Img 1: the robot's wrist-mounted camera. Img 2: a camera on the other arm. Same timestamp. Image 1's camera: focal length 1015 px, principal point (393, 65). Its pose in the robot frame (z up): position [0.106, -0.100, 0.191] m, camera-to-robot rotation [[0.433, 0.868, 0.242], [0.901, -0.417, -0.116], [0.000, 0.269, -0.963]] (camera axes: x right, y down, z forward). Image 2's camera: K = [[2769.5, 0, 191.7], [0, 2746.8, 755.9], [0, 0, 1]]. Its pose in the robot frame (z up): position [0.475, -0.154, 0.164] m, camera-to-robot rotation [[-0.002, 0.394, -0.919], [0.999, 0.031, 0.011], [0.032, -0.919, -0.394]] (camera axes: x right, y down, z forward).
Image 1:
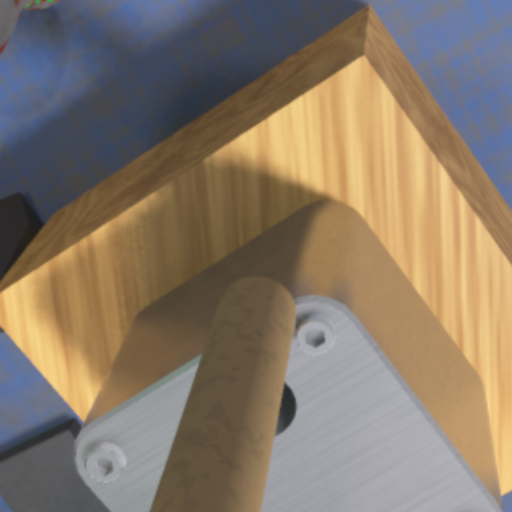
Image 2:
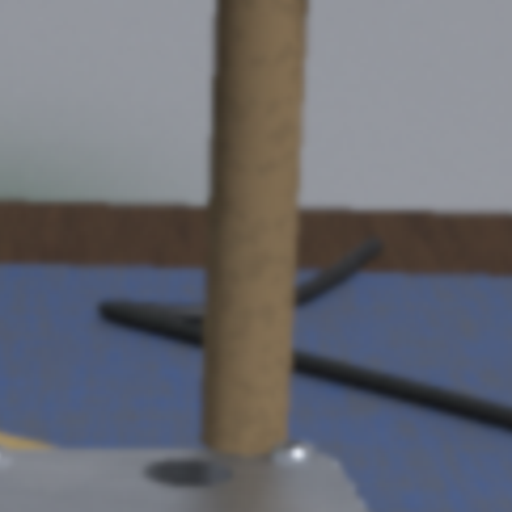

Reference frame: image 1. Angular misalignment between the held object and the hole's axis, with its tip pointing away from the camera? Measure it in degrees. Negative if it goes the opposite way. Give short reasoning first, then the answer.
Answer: Tip at (257, 311)
30 mm back along its center line: (220, 457)
If it were straight, that would be at (220, 457)
The difference has a component of 0.0 px nearer to the camera
At about 8.27 px/mm, that's 0.0 / 8.27 = 0.0 mm
Its back end leans asin(0.0 / 30) = 0° that way
Answer: 0
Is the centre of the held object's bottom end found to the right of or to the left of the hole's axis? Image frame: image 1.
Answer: Left
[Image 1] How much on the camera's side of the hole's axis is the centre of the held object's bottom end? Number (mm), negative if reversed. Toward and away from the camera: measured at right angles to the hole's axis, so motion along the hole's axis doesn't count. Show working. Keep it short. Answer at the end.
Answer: Image 1: tip at (257, 311), hole at (258, 405)
Image 2: tip at (243, 441), hole at (187, 473)
Let g be the gap along the axis, d the offset away from image 1's camera, and s the offset to the right in image 1
s ≈ -2.9 mm
In image 1 it looks -11.5 mm out along the axis: 0.57 g + 0.82 d + 0.01 s = -11.5
In image 2 it looks 3.9 mm out along the axis: 0.95 g - 0.23 d - 0.19 s = 3.9
Solving: g = 0.1 mm, d = -14.1 mm
Answer: 14.1
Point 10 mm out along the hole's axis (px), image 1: (247, 452)
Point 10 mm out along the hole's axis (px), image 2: (190, 388)
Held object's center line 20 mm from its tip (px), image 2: (250, 275)
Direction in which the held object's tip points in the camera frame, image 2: [-0.03, 0.92, 0.39]
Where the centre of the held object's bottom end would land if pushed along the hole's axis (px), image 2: (243, 442)
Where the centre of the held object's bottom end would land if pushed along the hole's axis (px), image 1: (257, 311)
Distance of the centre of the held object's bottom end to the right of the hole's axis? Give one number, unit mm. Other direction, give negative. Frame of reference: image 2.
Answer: 6.4
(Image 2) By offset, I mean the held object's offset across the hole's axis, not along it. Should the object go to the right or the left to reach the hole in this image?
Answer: The left
